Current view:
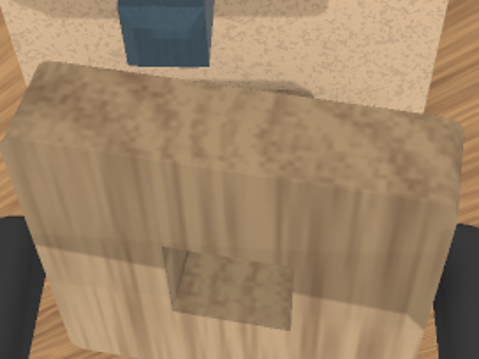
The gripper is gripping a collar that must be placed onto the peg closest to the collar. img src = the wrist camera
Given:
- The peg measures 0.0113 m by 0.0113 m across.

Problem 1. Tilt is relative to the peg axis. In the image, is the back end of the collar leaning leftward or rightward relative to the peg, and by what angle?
Leftward, 9.5°

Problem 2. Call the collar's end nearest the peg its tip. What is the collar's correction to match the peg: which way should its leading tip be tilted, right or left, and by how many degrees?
Left, 9.5 degrees

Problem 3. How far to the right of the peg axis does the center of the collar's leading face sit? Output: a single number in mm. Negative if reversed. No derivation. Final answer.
+12

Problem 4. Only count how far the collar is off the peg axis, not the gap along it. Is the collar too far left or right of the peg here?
right
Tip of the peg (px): (163, 48)
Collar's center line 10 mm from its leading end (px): (230, 287)
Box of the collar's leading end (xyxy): [33, 56, 468, 330]
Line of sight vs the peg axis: 47.2 degrees
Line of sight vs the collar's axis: 56.1 degrees
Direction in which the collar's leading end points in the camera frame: [0.18, -0.78, 0.60]

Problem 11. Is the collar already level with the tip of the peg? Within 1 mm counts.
No
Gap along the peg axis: 26 mm
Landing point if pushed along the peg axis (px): (255, 50)
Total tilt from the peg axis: 9.6 degrees
